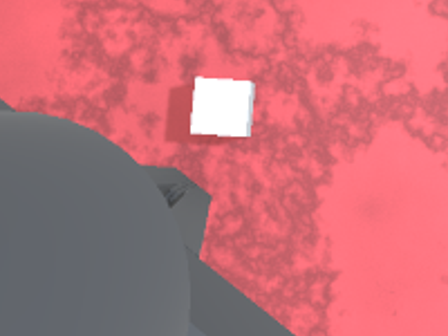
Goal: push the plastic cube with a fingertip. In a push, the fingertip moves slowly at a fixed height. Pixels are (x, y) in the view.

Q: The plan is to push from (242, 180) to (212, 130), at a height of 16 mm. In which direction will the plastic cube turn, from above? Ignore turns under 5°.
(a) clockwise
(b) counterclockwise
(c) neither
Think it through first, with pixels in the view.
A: In the view, it goes mostly up.
The center of mass is at (223, 107).
The push's line passes left of the center of mass.
Pushing up, left of the center of mass, turns it clockwise.
Answer: a
